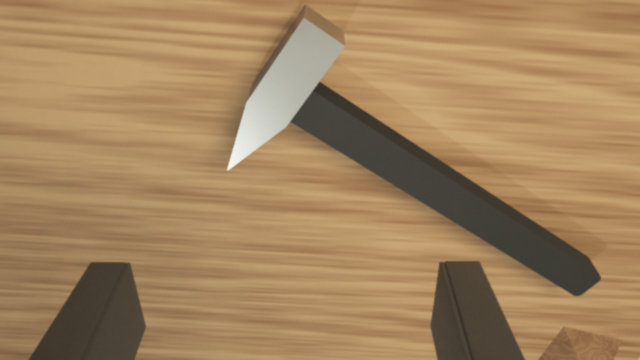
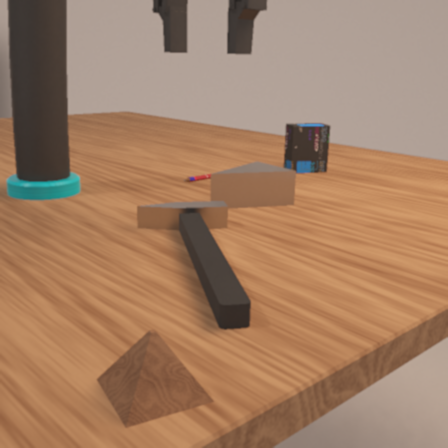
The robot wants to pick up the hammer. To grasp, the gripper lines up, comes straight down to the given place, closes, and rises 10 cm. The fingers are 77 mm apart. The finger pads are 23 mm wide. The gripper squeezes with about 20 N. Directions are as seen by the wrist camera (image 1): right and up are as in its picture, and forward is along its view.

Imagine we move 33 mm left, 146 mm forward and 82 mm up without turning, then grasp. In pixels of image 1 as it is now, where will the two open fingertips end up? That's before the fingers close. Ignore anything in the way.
[168, 81] and [314, 80]

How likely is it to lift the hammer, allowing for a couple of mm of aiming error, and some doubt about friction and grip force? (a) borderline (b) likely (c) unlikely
c
